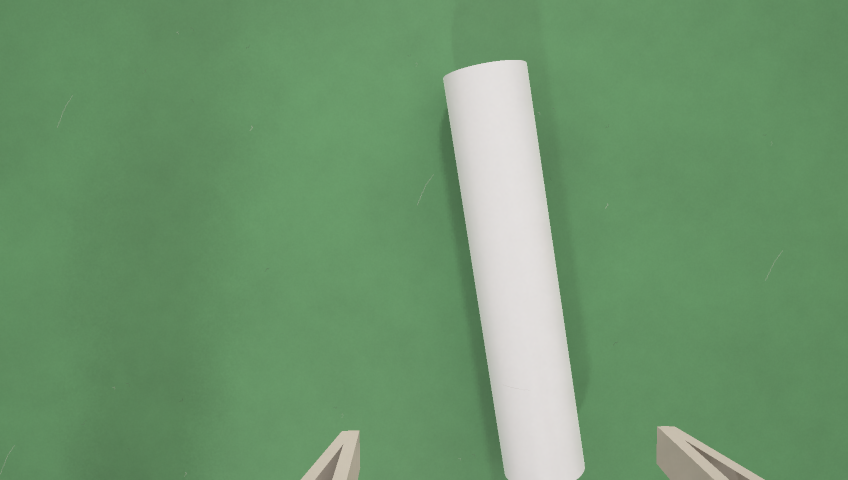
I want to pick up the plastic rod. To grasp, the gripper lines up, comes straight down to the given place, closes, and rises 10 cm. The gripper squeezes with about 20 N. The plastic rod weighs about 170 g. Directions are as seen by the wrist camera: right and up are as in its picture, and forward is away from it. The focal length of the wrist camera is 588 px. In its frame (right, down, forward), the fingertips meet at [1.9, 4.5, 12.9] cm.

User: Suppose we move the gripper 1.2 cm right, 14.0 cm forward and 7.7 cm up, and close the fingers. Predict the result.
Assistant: It's held firmly, and lifts cleanly.

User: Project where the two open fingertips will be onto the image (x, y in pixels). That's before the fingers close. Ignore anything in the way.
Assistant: [419, 171] and [561, 170]

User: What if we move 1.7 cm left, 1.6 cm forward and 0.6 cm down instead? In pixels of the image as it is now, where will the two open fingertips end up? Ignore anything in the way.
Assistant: [296, 449] and [560, 445]

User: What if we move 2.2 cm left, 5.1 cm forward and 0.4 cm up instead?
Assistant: [305, 377] and [518, 374]

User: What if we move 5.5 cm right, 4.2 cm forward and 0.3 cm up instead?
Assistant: [564, 387] and [786, 384]
